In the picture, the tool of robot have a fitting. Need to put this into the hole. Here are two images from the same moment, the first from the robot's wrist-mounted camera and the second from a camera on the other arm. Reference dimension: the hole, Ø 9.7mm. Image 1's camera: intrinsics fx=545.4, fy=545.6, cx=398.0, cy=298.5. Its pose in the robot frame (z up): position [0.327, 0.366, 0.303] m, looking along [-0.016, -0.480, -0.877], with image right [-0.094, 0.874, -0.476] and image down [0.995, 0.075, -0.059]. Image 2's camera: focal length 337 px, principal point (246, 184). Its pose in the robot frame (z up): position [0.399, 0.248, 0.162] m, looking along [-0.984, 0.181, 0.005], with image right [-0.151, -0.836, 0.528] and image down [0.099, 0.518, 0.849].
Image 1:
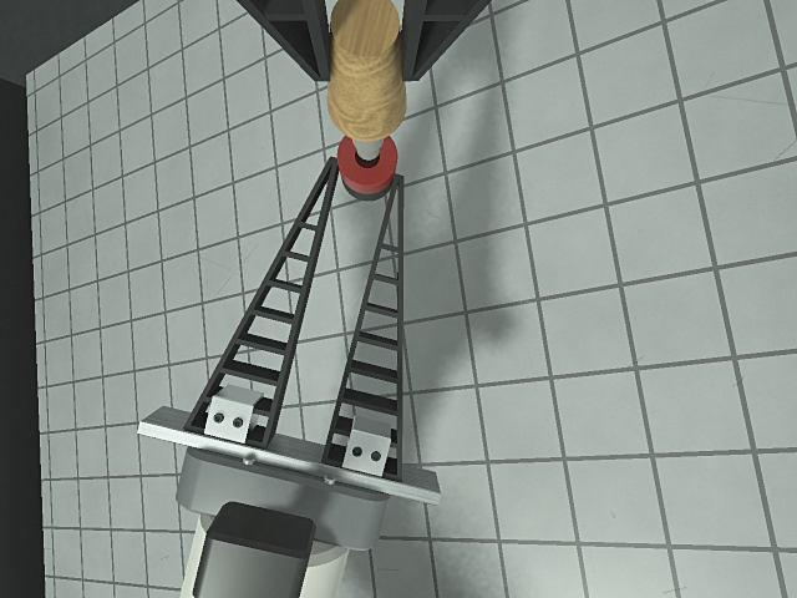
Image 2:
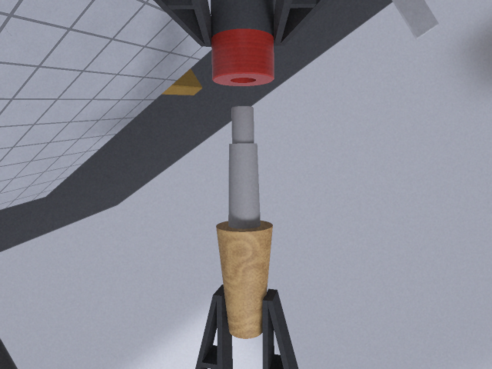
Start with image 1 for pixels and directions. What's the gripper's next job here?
It's lined up and straight, so guide it straight in.
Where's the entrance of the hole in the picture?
(367, 155)
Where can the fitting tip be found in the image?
(368, 148)
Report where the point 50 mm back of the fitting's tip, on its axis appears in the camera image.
(366, 96)
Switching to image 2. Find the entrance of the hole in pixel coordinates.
(243, 80)
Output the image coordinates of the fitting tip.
(242, 107)
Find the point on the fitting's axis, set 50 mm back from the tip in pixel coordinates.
(244, 235)
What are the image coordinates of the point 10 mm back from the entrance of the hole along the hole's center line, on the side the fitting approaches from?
(243, 107)
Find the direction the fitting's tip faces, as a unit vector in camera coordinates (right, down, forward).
[-0.02, -1.00, -0.10]
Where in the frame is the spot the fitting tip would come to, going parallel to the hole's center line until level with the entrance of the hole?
(242, 80)
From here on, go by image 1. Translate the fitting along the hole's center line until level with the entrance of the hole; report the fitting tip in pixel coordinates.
(368, 156)
